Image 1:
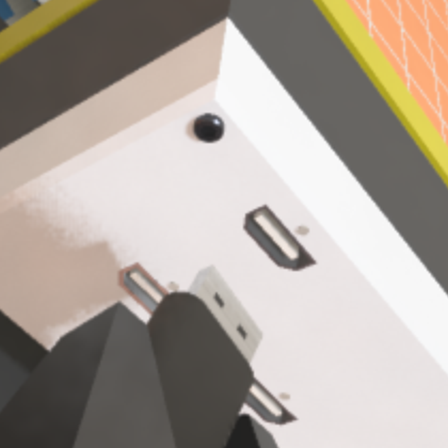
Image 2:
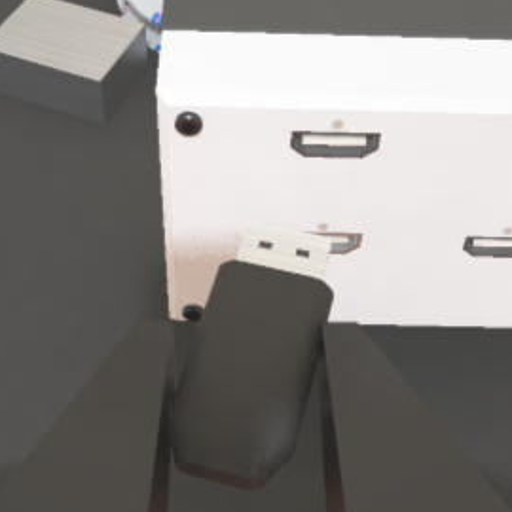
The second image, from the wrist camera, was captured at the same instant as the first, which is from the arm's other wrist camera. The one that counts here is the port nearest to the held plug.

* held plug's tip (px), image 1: [227, 303]
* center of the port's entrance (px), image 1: [276, 241]
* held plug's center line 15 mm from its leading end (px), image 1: [194, 366]
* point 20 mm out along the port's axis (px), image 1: [269, 331]
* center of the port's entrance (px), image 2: [334, 145]
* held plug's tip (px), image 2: [290, 236]
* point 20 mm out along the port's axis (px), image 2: [341, 229]
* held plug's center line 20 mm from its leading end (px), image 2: [258, 339]
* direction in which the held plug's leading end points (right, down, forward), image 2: [0.27, -0.79, 0.56]
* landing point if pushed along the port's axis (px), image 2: [287, 152]
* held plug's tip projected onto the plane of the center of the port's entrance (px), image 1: [237, 214]
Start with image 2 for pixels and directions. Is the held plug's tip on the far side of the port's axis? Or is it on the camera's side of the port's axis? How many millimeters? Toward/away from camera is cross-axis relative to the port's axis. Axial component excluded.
1.1 mm to the far side
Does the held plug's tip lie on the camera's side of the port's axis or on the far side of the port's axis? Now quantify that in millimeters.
1.1 mm to the far side
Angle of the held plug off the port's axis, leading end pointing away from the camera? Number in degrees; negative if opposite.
-4
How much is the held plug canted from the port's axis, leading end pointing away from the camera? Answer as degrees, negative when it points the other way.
-4
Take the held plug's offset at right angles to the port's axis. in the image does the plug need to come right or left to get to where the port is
right
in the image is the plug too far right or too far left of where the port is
too far left
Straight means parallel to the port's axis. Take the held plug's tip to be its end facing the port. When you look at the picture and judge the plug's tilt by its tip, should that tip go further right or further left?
The tip should go further left.
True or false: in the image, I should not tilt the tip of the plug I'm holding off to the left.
False
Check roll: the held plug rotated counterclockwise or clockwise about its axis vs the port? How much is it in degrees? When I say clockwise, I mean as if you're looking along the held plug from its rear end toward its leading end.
2° counterclockwise
